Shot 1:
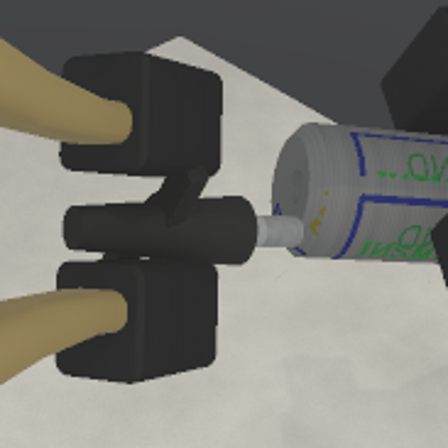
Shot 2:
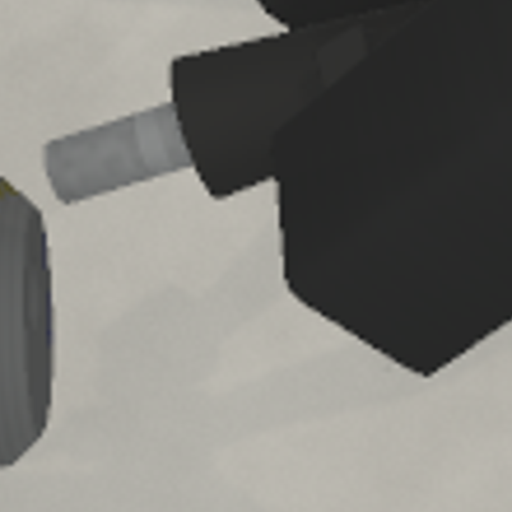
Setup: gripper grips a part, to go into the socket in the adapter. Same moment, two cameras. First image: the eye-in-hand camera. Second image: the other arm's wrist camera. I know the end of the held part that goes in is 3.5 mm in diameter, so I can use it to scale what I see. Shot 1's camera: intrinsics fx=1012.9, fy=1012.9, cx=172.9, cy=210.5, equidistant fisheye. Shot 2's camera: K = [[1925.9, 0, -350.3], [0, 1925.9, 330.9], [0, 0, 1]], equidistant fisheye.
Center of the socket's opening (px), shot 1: (296, 186)
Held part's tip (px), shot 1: (294, 231)
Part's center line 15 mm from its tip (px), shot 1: (184, 229)
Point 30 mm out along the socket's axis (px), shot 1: (42, 168)
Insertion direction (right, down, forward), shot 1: [0.97, 0.06, 0.24]
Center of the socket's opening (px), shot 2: (34, 295)
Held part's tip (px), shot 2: (56, 173)
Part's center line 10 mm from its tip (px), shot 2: (230, 118)
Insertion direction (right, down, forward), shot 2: [-0.95, 0.02, 0.31]
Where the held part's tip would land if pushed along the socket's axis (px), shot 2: (32, 174)
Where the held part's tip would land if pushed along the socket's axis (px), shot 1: (305, 232)
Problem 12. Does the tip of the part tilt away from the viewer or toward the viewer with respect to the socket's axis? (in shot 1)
Away
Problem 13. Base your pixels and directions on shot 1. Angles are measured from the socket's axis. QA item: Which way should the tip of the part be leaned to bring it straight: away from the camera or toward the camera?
The tip should be leaned 19° toward the camera.
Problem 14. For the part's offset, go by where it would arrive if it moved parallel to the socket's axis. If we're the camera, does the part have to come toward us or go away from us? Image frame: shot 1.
away from us
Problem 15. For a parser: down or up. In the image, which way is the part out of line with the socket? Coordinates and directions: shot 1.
down
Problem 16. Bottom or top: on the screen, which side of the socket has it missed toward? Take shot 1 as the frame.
bottom
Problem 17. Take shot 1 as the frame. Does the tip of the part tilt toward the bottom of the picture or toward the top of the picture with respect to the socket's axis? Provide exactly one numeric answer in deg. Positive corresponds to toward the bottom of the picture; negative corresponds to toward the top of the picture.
-1
